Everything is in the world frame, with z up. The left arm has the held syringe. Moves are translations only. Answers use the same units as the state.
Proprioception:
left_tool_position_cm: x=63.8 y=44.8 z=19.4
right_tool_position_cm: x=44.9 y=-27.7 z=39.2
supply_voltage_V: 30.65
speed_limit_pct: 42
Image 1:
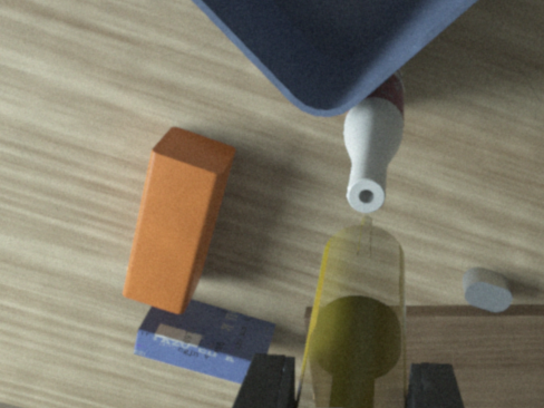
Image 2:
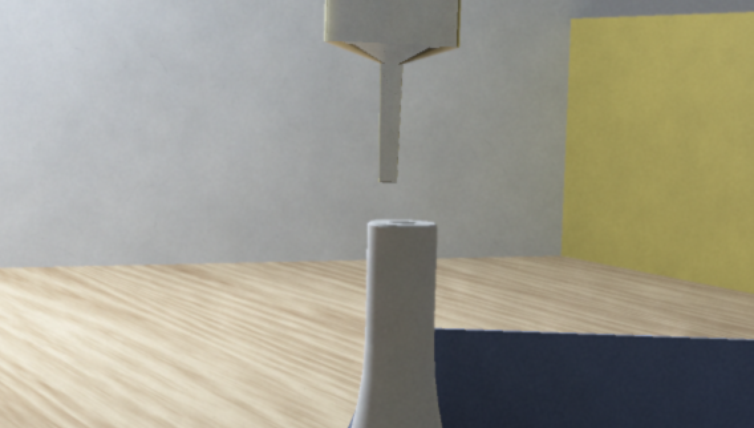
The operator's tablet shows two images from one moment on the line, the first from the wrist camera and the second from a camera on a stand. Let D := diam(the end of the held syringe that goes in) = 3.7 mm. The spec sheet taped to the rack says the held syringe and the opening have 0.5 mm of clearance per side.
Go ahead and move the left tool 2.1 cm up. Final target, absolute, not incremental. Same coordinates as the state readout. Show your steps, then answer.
Now at x=63.8 y=44.8 z=19.4
Move by x=0.0 y=0.0 z=2.1
x: 63.8 + 0.0 = 63.8
y: 44.8 + 0.0 = 44.8
z: 19.4 + 2.1 = 21.5
Answer: x=63.8 y=44.8 z=21.5
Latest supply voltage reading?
30.65 V
